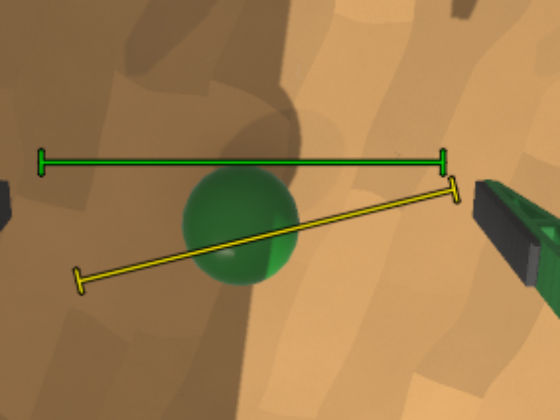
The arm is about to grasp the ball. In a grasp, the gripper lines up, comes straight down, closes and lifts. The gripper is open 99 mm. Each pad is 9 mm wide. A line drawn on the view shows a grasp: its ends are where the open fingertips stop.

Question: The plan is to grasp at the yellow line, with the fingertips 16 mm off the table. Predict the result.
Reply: It's held firmly, and lifts cleanly.
